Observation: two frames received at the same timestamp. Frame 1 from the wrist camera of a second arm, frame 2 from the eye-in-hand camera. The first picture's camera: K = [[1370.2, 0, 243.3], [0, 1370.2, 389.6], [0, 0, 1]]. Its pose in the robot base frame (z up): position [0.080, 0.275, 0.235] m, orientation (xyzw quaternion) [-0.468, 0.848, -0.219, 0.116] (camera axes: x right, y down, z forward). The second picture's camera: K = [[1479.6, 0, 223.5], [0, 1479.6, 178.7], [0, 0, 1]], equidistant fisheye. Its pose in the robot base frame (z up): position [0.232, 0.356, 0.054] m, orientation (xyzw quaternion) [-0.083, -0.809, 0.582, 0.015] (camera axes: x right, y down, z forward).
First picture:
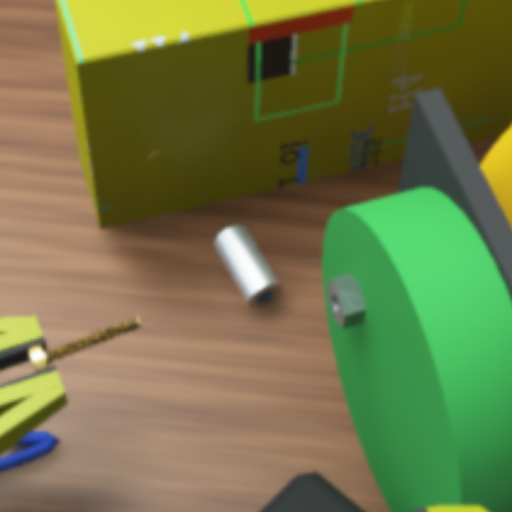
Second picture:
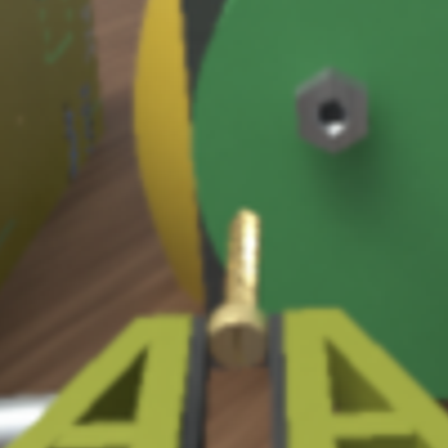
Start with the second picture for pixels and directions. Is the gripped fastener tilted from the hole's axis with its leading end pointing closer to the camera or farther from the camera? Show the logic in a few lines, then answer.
Leading end at [246, 224]
20 mm back along its center line: [239, 329]
If it were straight, that would be at [229, 303]
The difference has a component of 24.7 px farther from the camera
At about 9.97 px/mm, that's 24.7 / 9.97 = 2.5 mm
Its back end leans asin(2.5 / 20) = 7° that way, so its leading end points closer to the camera
Answer: Closer
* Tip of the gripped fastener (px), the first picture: [139, 321]
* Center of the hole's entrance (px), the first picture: [335, 304]
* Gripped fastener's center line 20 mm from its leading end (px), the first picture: [46, 357]
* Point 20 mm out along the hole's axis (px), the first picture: [241, 330]
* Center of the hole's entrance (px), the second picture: [332, 115]
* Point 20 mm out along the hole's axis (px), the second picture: [328, 165]
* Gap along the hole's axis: 38.9 mm
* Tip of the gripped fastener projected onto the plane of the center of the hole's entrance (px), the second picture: [269, 115]
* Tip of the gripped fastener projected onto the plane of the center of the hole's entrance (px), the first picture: [322, 271]
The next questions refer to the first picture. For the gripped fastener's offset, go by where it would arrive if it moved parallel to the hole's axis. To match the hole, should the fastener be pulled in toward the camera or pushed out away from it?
Pulled in
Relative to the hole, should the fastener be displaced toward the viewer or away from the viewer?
Toward the viewer
